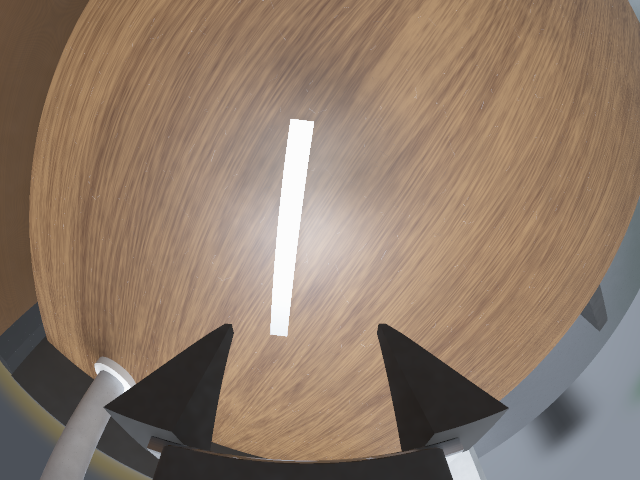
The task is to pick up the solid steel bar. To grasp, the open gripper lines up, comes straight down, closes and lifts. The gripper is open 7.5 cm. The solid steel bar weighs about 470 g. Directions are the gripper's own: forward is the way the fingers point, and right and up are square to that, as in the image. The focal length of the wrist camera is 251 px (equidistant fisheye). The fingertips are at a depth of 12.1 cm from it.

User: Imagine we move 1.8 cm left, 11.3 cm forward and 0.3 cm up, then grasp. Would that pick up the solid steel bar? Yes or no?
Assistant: Yes

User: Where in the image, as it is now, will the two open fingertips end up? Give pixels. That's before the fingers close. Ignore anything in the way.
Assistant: (246, 242) and (329, 241)

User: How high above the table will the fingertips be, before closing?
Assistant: 0.6 cm

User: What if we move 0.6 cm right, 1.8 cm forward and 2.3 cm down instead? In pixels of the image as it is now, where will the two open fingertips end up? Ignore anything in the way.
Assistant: (255, 336) and (374, 335)

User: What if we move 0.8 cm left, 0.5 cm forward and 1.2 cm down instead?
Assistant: (225, 337) and (358, 339)
